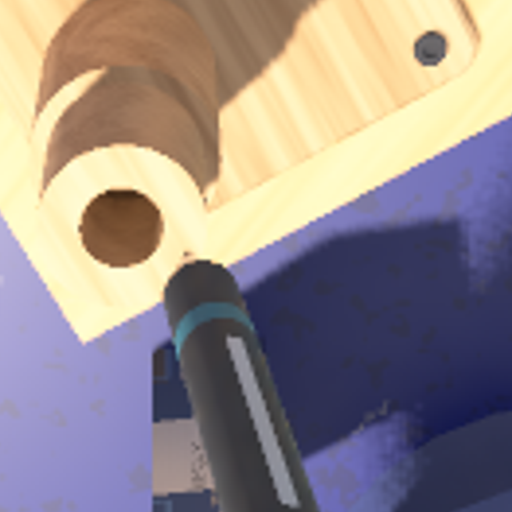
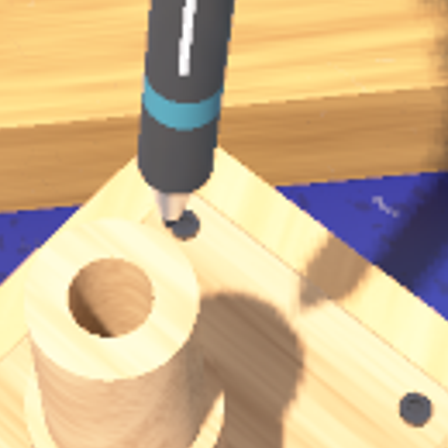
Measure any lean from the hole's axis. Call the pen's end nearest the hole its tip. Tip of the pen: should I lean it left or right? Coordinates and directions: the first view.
Right.
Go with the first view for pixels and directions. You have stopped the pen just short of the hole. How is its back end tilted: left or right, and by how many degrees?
Right, 6°
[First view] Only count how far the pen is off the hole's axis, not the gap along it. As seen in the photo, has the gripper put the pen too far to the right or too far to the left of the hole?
It has put it too far to the right.
